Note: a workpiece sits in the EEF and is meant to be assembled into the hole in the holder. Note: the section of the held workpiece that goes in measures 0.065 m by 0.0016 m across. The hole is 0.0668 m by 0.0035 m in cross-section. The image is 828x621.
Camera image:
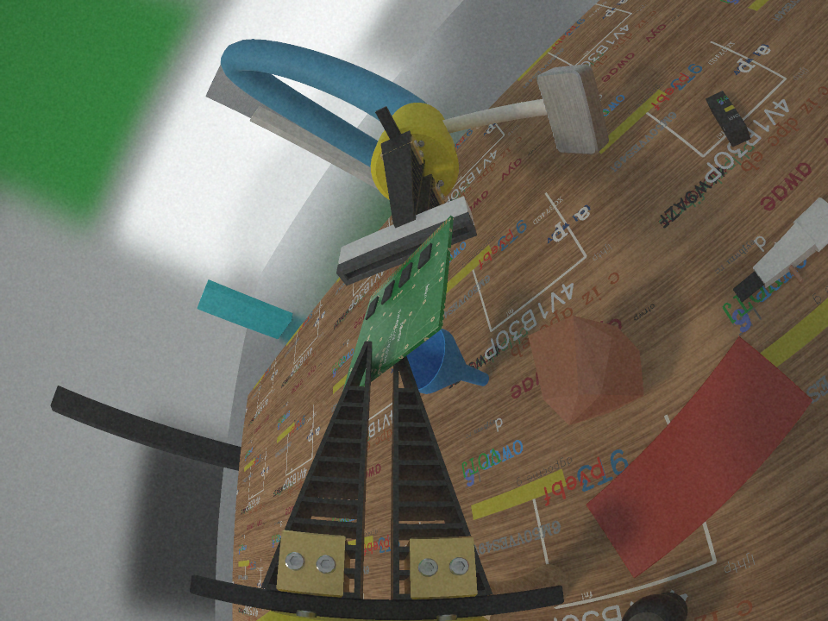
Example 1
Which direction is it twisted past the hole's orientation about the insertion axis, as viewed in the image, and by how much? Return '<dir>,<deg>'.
counterclockwise,28
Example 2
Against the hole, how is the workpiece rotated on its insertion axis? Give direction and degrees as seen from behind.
Anticlockwise 28°
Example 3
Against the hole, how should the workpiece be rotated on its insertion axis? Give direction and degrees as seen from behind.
Clockwise 28°
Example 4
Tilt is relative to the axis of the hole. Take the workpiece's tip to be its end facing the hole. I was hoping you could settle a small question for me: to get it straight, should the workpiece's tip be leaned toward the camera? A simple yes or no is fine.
Yes
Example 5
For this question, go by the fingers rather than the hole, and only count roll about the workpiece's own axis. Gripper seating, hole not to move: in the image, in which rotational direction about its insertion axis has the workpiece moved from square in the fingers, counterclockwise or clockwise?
Clockwise
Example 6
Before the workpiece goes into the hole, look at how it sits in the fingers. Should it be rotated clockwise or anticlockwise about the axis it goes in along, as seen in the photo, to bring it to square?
It should be rotated anticlockwise.
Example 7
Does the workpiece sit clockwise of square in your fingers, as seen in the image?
Yes
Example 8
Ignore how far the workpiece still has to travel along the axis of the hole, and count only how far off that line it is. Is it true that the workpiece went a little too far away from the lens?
No
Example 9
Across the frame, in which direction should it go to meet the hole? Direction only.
left
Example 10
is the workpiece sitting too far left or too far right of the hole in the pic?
too far right
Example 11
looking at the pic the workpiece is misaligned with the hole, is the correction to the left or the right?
to the left
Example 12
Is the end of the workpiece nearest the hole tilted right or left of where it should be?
right
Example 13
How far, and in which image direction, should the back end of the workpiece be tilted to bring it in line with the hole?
9° to the right
